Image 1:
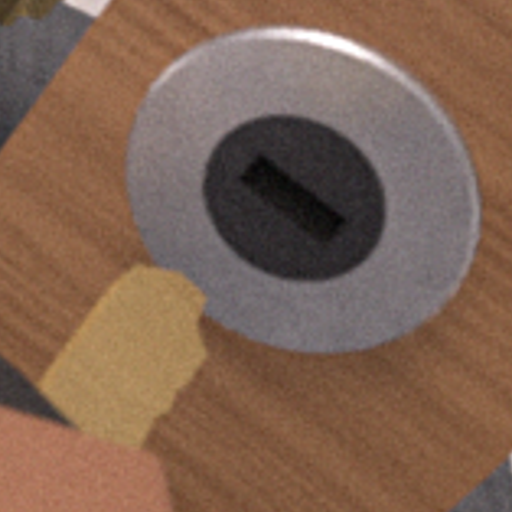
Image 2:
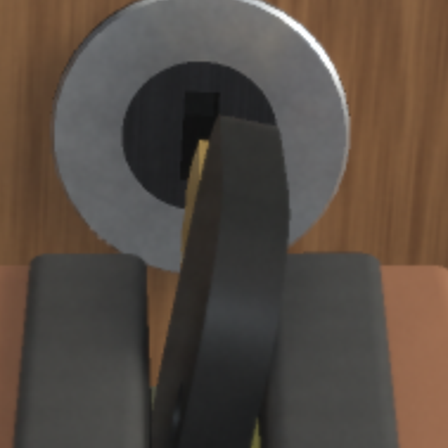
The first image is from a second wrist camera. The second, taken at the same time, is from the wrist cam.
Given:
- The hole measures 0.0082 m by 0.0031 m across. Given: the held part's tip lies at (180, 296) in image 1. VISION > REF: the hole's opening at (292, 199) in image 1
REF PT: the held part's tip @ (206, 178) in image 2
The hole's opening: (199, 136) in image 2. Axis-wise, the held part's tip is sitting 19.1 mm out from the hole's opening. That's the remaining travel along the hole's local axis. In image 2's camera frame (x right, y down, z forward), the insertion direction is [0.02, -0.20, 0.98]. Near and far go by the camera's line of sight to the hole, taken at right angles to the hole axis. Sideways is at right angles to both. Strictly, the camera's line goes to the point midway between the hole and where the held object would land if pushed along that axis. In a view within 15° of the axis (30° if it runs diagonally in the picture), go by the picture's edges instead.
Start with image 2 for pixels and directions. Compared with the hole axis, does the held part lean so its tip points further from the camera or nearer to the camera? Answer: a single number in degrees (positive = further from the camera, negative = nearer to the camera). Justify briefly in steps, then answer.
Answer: Tip at (206, 178)
30 mm back along its center line: (208, 343)
If it were straight, that would be at (208, 343)
The difference has a component of 0.0 px nearer to the camera
At about 15.28 px/mm, that's 0.0 / 15.28 = 0.0 mm
Its tail end leans asin(0.0 / 30) = 0° that way
=> 0
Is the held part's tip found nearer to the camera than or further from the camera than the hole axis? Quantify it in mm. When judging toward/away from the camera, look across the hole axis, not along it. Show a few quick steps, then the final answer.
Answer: Image 2: tip at (206, 178), hole at (199, 136)
Image 1: tip at (180, 296), hole at (292, 199)
Let g be the gap along the axis, d the offset away from image 2's camera, and s the offset to the right in image 2
s ≈ 0.6 mm
In image 2 it looks 3.2 mm out along the axis: 0.31 g + 0.95 d - 0.01 s = 3.2
In image 1 it looks 9.3 mm out along the axis: 0.52 g + 0.06 d - 0.85 s = 9.3
Solving: g = 19.2 mm, d = -2.9 mm
=> nearer, 2.9 mm
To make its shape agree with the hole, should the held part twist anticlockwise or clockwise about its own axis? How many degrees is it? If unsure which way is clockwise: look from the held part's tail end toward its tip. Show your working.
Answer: Across its tip, its midline runs from (189, 175) to (224, 181)
Matched to the hole, that would run from (189, 177) to (224, 179)
So it's rolled about 8° clockwise
=> anticlockwise, 8°
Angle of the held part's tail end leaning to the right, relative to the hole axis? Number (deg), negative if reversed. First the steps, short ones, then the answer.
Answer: Tip at (206, 178)
30 mm back along its center line: (208, 343)
If it were straight, that would be at (208, 343)
The difference has a component of 0.0 px to the left
At about 16.39 px/mm, that's 0.0 / 16.39 = 0.0 mm
Its tail end leans asin(0.0 / 30) = 0° that way
=> 0
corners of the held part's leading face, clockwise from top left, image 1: (155, 294), (181, 272), (207, 298), (180, 319)
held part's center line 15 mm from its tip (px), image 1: (99, 416)
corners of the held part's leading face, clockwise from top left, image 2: (192, 160), (227, 167), (221, 195), (186, 189)
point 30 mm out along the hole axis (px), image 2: (199, 266)
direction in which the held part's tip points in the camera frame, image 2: [0.02, -0.20, 0.98]
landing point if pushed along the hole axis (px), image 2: (206, 105)
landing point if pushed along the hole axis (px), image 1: (265, 172)
